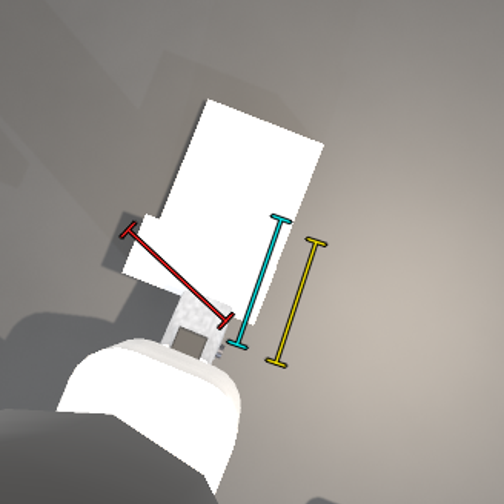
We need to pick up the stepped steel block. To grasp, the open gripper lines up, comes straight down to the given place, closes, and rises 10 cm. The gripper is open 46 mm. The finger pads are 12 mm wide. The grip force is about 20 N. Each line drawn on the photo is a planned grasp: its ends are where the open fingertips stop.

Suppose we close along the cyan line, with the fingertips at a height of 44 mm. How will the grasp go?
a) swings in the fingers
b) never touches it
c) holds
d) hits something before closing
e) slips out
c
